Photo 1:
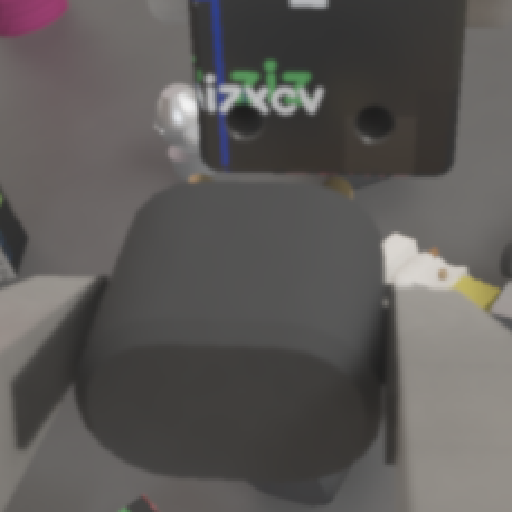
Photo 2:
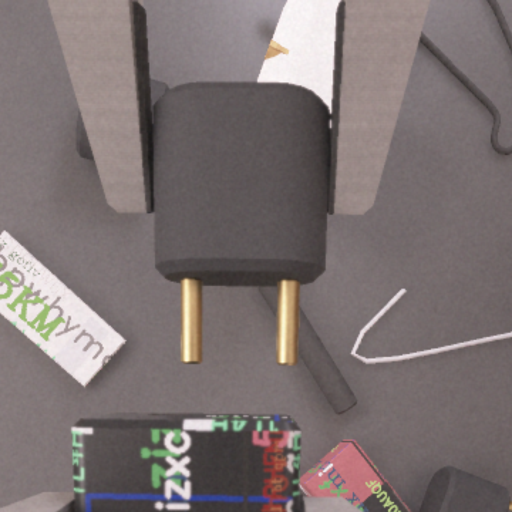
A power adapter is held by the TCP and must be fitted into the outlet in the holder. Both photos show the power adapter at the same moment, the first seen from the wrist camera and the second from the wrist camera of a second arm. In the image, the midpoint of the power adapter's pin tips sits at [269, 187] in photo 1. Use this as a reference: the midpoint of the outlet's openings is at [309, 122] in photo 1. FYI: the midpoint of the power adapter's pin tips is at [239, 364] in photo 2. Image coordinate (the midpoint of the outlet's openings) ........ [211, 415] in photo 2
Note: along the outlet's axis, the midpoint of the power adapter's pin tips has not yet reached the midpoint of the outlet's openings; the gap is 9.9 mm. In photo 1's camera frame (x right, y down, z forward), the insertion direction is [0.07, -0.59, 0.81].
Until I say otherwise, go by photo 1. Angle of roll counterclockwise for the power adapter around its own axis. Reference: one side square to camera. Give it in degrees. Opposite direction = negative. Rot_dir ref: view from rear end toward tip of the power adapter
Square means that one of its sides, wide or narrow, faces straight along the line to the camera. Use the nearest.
+11
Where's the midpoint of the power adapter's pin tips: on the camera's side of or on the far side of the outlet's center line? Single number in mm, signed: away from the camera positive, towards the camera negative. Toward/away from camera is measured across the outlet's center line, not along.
+6.0
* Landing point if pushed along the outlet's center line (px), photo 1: [275, 153]
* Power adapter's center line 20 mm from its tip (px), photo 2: [240, 259]
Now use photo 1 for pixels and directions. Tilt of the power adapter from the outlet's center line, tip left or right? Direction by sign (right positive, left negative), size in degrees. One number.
0
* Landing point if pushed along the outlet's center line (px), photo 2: [238, 414]
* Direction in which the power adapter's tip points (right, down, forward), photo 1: [0.07, -0.59, 0.81]
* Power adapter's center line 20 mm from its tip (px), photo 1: [254, 267]
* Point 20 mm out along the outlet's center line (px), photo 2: [211, 308]
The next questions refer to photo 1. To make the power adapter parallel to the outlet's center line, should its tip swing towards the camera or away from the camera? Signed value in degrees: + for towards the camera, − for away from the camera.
0
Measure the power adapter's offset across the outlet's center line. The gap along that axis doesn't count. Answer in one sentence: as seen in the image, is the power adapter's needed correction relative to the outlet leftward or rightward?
Its needed correction is rightward.
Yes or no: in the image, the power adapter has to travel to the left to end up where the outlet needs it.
No
